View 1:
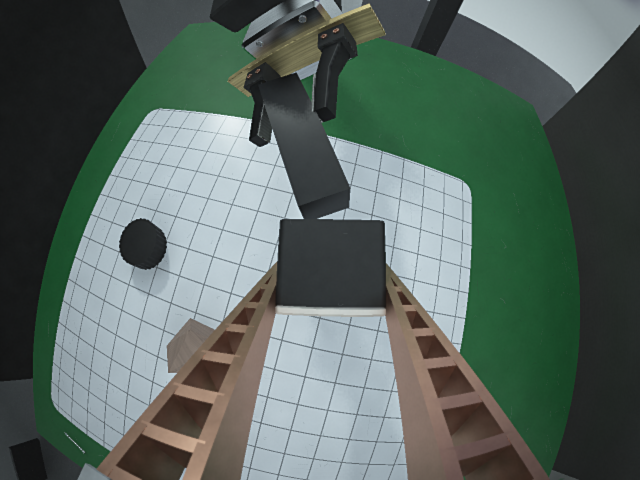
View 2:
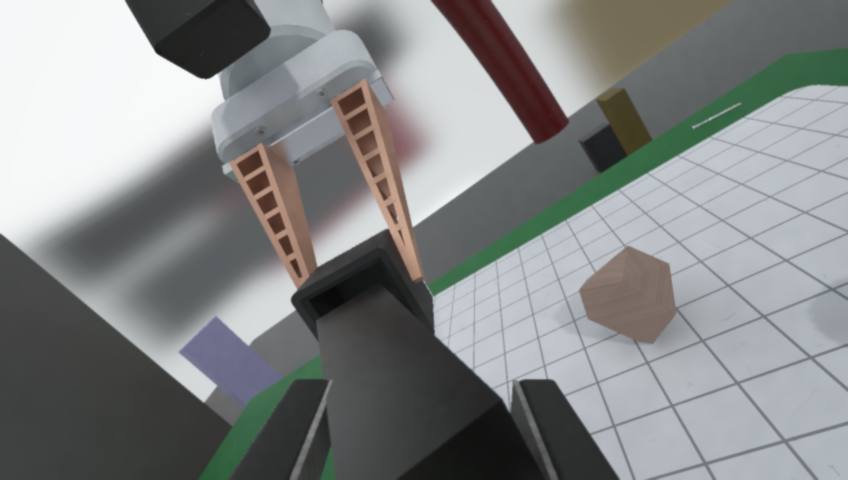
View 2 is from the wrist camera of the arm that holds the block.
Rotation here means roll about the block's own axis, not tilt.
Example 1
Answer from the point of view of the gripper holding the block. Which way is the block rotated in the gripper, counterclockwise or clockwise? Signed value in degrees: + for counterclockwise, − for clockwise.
29
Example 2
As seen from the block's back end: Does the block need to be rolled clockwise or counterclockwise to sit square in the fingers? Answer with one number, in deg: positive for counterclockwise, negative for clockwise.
-29
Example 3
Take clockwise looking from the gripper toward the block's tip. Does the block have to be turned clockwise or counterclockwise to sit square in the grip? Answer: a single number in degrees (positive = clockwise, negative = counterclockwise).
29
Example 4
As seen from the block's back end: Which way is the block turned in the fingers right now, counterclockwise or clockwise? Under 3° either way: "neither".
counterclockwise
